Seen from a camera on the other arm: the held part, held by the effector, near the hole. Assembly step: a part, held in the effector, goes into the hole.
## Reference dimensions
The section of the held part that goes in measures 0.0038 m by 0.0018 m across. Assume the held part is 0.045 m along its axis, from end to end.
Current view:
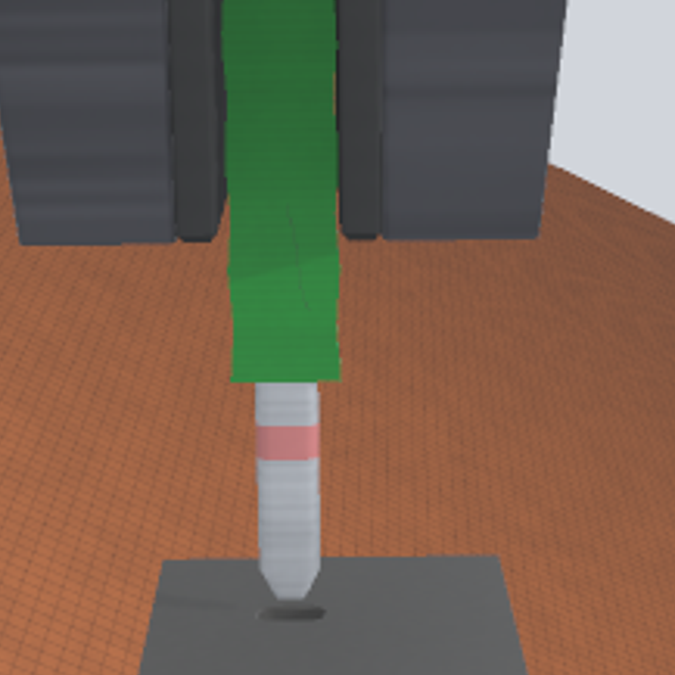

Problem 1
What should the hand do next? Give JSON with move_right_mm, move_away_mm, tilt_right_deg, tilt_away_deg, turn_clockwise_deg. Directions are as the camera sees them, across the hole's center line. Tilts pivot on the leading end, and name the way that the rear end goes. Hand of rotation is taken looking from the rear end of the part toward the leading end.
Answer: {"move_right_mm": 0.0, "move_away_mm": 0.0, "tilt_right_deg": 0, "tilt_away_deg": 0, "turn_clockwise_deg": 0}
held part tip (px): x=290, y=595
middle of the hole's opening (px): x=291, y=613
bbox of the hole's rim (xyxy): [258, 606, 323, 620]
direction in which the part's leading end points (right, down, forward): [0.01, 0.97, 0.25]
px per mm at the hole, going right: 15.8
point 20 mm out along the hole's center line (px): x=284, y=306
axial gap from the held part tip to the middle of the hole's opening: 1.2 mm
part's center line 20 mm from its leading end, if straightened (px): x=284, y=287
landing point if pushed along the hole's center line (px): x=290, y=613
